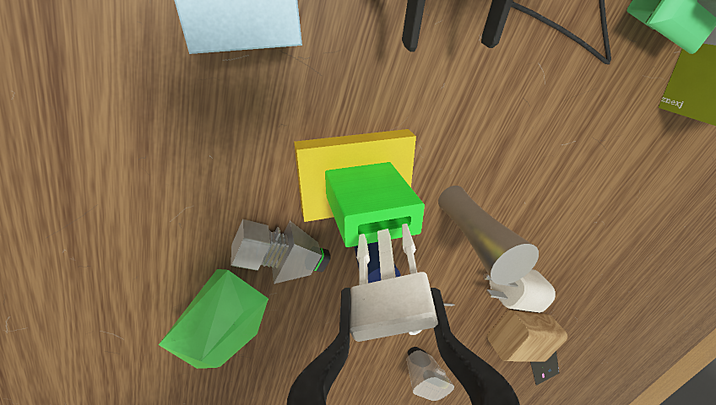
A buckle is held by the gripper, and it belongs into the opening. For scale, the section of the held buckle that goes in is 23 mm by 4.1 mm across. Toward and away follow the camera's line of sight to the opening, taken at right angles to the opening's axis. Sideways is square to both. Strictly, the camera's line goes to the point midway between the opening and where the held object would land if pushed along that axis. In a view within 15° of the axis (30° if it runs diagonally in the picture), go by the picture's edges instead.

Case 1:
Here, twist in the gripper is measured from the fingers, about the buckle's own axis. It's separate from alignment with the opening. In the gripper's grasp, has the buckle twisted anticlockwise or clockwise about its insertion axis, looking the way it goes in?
Anticlockwise
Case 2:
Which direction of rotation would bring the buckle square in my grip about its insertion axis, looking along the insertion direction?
Clockwise
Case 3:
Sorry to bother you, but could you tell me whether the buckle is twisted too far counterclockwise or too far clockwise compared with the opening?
Counterclockwise
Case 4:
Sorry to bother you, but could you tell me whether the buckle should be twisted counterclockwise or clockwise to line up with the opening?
Clockwise
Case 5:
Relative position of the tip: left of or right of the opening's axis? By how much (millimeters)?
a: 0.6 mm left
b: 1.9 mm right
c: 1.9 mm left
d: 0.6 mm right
c
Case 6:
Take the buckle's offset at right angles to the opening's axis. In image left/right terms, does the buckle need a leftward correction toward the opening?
No
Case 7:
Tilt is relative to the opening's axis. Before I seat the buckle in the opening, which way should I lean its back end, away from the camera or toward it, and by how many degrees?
Away from the camera, by 7.2 degrees.
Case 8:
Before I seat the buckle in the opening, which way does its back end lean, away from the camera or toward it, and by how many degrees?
Toward the camera, by 7.2 degrees.
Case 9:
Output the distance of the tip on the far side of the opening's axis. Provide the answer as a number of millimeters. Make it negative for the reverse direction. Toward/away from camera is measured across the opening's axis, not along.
-1.6
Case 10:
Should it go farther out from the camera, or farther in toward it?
Farther out from the camera, 1.6 mm.
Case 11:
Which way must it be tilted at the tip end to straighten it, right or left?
left
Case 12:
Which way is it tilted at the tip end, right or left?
right
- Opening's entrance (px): (384, 225)
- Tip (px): (383, 232)
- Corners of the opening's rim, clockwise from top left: (357, 224), (411, 215), (410, 225), (357, 235)
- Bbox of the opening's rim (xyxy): [357, 215, 411, 235]
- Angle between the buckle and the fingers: 0.0°
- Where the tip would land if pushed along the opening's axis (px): (379, 225)
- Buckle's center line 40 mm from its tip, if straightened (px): (424, 306)
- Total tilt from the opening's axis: 15.9°
